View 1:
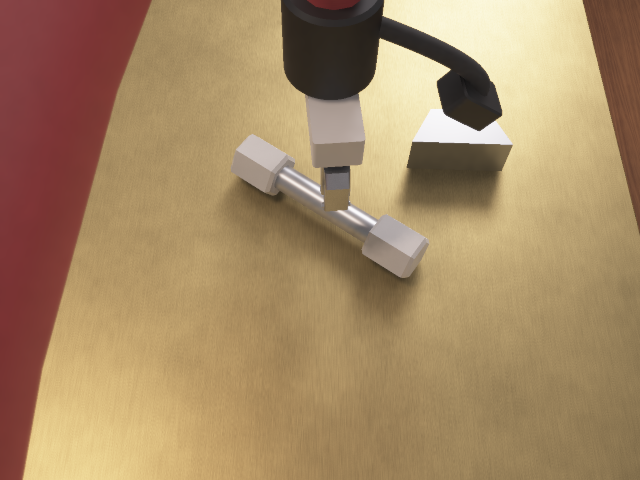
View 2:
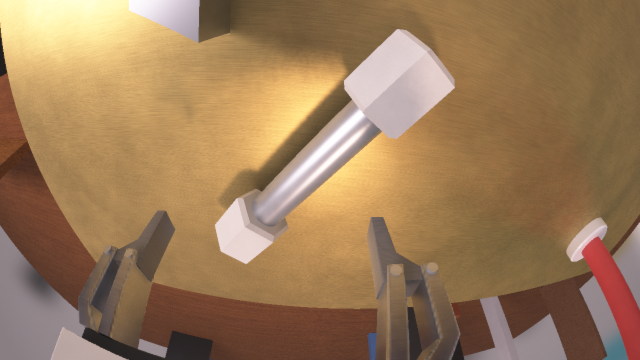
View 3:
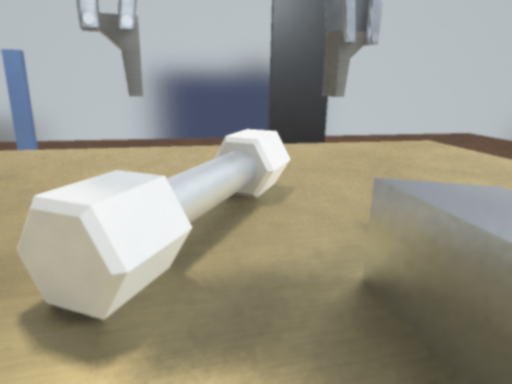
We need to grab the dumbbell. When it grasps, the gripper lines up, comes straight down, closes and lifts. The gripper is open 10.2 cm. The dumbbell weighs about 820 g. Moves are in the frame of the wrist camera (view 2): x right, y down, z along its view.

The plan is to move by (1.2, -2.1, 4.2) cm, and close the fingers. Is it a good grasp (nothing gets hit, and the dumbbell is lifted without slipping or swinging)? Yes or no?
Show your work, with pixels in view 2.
Open fingertips: (218, 181) and (374, 183)
Their height above the table: 2.2 cm
Way in: clear.
The fingers overlap it by 1.0 cm from their tips.
They meet a corner or a slope.
That's too steep for friction to hold.
Answer: No

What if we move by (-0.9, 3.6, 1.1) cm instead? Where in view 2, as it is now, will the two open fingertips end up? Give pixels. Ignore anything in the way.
(174, 275) and (346, 287)

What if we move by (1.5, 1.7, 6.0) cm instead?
(233, 232) and (372, 235)

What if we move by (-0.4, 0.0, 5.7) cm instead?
(206, 209) and (347, 212)

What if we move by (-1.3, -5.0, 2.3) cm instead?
(174, 135) and (338, 131)
